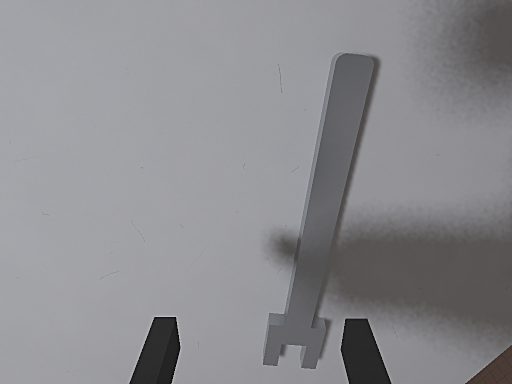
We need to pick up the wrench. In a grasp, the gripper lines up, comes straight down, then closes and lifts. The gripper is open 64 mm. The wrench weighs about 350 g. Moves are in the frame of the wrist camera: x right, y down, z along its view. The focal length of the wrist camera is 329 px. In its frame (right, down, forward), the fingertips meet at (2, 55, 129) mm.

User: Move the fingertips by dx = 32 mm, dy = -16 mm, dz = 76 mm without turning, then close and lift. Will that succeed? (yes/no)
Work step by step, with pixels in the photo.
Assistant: Open fingertips: (258, 255) and (361, 255)
Their height above the table: 5 mm
Way in: clear.
The fingers overlap it by 6 mm from their tips.
Width at the pads: 18 mm
Once gripped, the pads press on it head-on.
Weight: about 350 g
Center of mass: (311, 255), 0 mm horizontally from the middle of where it's gripped
The pads can hold that.
Answer: yes
